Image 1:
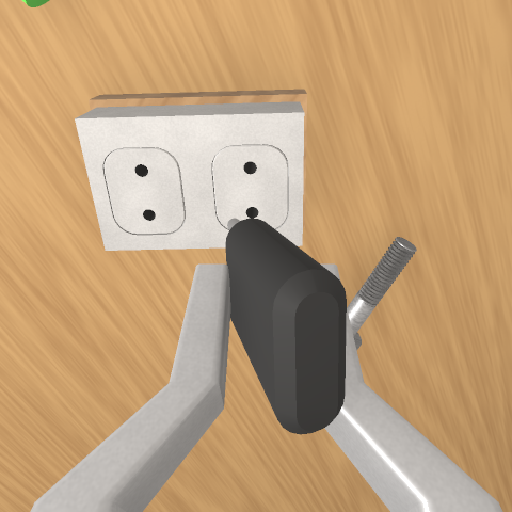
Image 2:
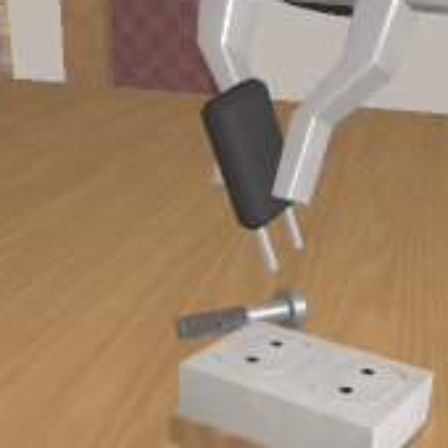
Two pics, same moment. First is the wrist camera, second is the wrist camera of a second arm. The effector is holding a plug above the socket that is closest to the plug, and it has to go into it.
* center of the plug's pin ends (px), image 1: (235, 253)
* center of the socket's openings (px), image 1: (251, 190)
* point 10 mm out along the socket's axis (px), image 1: (250, 200)
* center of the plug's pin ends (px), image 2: (286, 258)
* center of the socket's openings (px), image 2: (264, 351)
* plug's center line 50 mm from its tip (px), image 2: (245, 133)
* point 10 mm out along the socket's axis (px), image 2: (265, 329)
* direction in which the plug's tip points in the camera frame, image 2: [0.31, 0.82, 0.47]
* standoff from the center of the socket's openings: 38.8 mm
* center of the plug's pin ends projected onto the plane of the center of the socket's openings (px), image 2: (280, 349)
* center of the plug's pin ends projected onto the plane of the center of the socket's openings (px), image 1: (241, 204)
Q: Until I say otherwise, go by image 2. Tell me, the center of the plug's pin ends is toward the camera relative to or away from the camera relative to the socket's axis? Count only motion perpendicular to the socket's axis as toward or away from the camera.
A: away
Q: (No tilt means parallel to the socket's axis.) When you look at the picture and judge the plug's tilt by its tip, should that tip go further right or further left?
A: The tip should go further left.
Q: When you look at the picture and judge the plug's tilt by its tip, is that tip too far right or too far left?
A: The tip is too far right.
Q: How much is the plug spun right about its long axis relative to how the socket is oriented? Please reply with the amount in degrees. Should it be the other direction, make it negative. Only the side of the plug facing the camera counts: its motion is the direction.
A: -2
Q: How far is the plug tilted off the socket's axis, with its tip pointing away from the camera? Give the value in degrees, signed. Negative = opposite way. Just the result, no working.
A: 2
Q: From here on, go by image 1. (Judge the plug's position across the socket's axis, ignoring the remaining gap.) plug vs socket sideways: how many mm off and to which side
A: 3.1 mm, left
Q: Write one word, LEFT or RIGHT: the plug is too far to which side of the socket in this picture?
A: LEFT
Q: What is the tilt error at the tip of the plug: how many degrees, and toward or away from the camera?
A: 15° away from the camera
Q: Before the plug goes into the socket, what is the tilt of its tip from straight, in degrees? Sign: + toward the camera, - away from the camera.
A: -15°
